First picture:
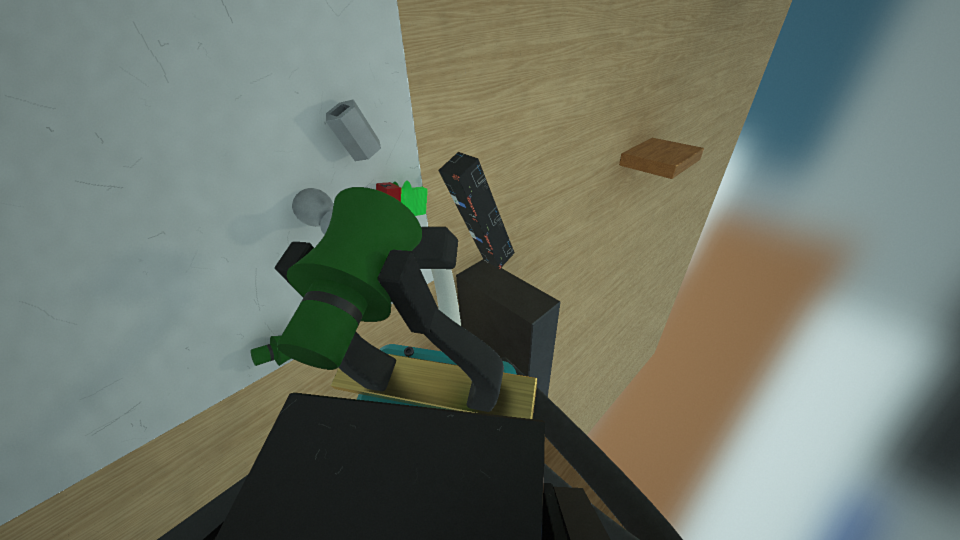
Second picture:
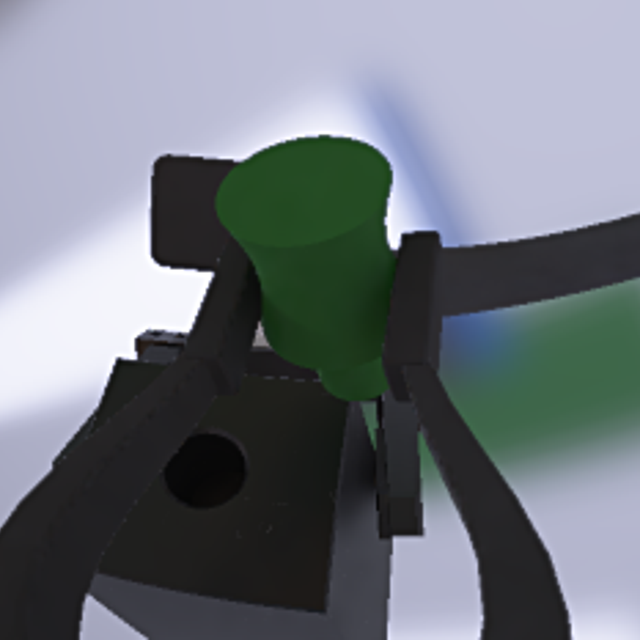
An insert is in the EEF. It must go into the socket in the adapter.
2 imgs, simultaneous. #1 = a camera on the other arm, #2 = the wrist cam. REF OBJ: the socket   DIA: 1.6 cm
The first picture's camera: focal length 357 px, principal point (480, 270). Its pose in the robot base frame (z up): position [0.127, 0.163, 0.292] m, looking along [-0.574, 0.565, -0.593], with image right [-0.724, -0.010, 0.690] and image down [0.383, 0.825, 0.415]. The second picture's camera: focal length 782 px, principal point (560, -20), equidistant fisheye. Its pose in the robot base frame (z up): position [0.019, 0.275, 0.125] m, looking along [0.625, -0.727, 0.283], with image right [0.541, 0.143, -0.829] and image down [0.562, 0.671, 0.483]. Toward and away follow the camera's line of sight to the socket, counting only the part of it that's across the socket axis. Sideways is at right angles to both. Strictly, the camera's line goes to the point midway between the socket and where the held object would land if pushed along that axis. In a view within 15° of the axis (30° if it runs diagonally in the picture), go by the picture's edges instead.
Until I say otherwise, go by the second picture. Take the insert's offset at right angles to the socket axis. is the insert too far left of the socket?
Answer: no
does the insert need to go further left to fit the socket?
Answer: yes
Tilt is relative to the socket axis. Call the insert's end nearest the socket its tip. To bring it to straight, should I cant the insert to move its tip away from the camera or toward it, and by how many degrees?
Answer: Tip away from the camera, 6°
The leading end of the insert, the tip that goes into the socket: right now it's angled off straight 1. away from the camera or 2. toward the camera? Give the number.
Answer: 2
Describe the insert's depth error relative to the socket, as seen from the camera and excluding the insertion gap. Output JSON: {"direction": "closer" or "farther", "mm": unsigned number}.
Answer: {"direction": "farther", "mm": 2}
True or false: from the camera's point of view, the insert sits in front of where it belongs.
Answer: False
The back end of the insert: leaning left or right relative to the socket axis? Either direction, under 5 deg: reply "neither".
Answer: neither
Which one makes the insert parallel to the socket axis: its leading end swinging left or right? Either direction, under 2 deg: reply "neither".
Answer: neither
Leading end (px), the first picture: (307, 357)
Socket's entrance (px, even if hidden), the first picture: (435, 440)
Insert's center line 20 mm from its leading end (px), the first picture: (345, 286)
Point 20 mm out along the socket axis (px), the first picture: (452, 363)
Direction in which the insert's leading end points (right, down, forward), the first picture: [-0.22, 0.80, -0.56]
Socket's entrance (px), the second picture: (203, 467)
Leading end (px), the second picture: (360, 371)
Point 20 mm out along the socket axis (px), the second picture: (167, 410)
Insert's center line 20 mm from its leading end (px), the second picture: (335, 296)
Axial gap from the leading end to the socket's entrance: 9 mm
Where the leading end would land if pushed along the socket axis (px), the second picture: (367, 398)
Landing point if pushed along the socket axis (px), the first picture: (287, 396)
